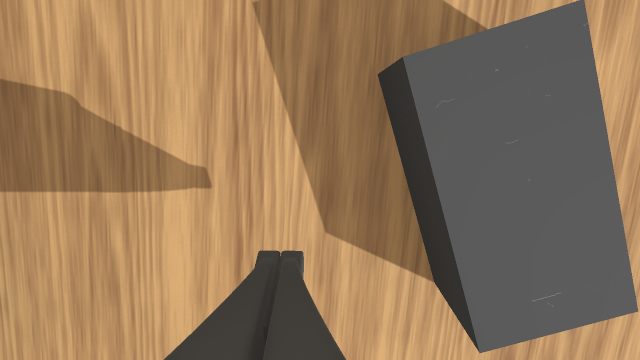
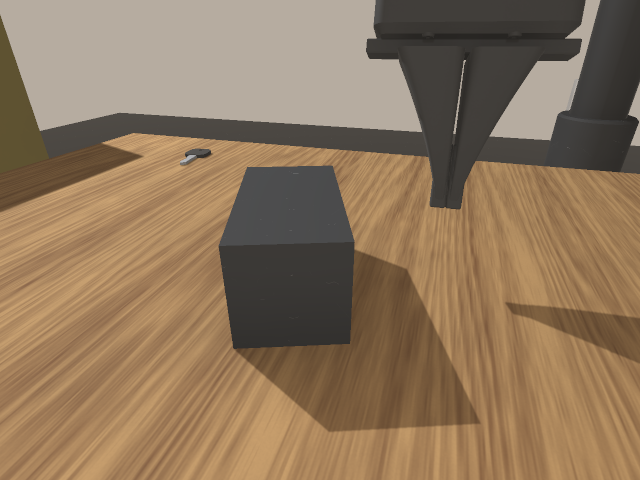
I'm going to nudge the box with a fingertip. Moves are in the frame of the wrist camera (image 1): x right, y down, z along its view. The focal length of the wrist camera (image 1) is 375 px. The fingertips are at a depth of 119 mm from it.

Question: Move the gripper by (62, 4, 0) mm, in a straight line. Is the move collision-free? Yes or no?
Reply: No

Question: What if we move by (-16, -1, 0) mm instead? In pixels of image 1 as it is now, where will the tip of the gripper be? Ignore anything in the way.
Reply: (230, 256)

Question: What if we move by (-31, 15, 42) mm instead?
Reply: (219, 273)

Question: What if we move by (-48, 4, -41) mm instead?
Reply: (33, 318)

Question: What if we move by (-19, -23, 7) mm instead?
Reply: (226, 185)

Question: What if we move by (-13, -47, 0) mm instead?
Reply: (241, 111)

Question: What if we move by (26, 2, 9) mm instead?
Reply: (359, 261)

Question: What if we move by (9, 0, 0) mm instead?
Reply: (310, 259)
